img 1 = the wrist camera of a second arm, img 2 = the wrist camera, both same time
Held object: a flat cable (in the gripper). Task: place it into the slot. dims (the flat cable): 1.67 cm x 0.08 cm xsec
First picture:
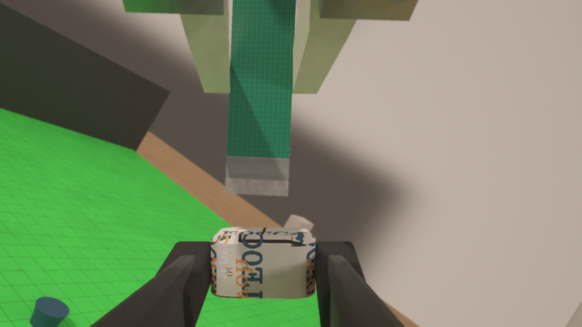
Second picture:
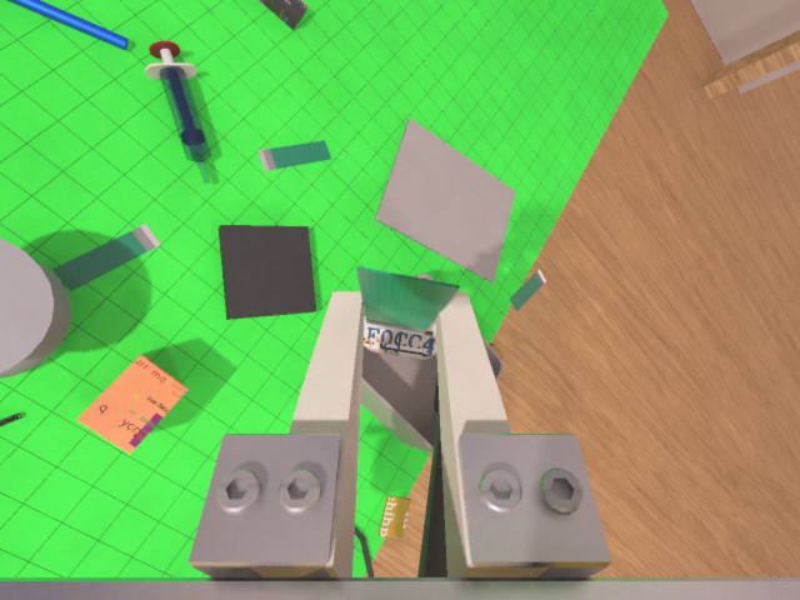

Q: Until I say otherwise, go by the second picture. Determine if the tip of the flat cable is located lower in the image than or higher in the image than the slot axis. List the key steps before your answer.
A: Tip at (394, 328), slot at (405, 329)
Gap along the axis ≈ 10.0 mm
Pushed straight in, it lands at (395, 333)
Its miss has a component of 3.5 px toward the bottom of the picture
Scale that way ≈ 3.15 px/mm
Offset = 3.5 / 3.15 = 1.1 mm
So: Lower
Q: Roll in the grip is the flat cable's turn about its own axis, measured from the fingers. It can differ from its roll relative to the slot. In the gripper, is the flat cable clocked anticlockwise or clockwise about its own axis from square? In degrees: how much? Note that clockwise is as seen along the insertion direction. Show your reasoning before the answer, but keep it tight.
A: Across its tip, its midline runs from (367, 323) to (422, 334)
Square in the fingers, that would run from (366, 328) to (423, 329)
So it's rolled about 10° clockwise
So: Clockwise, 10°
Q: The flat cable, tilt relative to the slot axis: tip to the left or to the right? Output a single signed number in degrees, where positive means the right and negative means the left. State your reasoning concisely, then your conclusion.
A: Tip at (394, 328)
50 mm back along its center line: (404, 291)
If it were straight, that would be at (394, 292)
The difference has a component of 10.5 px to the right
At about 5.53 px/mm, that's 10.5 / 5.53 = 1.9 mm
Its rear end leans asin(1.9 / 50) = 2° that way, so its tip points to the left
So: -2
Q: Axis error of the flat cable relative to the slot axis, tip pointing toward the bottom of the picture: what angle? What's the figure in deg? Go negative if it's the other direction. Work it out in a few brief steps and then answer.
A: Tip at (394, 328)
50 mm back along its center line: (404, 291)
If it were straight, that would be at (394, 292)
The difference has a component of 1.7 px toward the top of the picture
At about 5.4 px/mm, that's 1.7 / 5.4 = 0.3 mm
Its rear end leans asin(0.3 / 50) = 0° that way
So: 0
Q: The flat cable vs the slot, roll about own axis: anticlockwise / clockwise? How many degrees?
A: Clockwise, 2°
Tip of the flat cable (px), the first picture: (256, 194)
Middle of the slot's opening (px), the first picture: (268, 230)
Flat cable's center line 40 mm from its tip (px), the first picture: (262, 43)
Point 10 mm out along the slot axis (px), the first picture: (269, 193)
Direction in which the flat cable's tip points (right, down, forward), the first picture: [-0.04, 1.00, 0.03]
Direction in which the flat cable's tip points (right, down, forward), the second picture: [-0.05, 0.20, 0.98]
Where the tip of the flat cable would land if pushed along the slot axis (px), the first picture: (256, 231)
